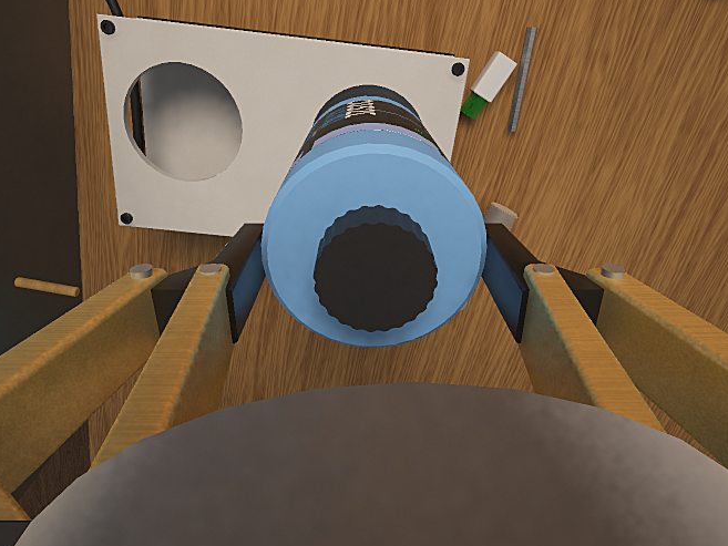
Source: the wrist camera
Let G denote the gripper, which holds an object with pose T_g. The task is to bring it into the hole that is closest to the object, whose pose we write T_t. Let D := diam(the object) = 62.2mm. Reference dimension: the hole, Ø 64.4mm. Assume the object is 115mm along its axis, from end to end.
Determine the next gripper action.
It's lined up and straight, so guide it straight in.
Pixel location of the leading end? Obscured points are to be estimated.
(368, 163)
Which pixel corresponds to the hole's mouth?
(367, 145)
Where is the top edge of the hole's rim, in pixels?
(367, 84)
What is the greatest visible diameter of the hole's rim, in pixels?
116 px
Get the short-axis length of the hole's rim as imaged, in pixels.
114 px
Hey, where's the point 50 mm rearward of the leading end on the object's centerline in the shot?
(370, 196)
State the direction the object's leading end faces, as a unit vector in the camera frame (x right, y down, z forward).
[0.00, -0.40, 0.91]
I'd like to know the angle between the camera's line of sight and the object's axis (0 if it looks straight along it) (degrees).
15 degrees
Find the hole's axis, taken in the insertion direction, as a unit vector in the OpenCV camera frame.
[0.00, -0.40, 0.92]
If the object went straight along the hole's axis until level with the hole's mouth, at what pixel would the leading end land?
(367, 145)
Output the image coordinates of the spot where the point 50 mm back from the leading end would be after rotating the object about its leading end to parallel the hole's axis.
(369, 195)
